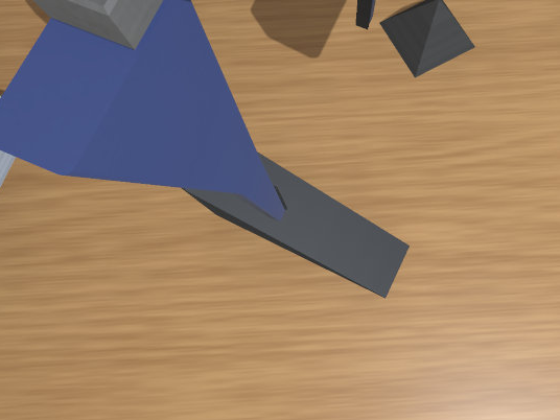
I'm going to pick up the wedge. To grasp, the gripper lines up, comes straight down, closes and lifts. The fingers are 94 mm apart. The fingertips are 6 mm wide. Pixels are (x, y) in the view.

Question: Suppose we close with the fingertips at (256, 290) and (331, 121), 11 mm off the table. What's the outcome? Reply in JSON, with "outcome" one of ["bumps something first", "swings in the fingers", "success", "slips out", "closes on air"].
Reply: {"outcome": "success"}
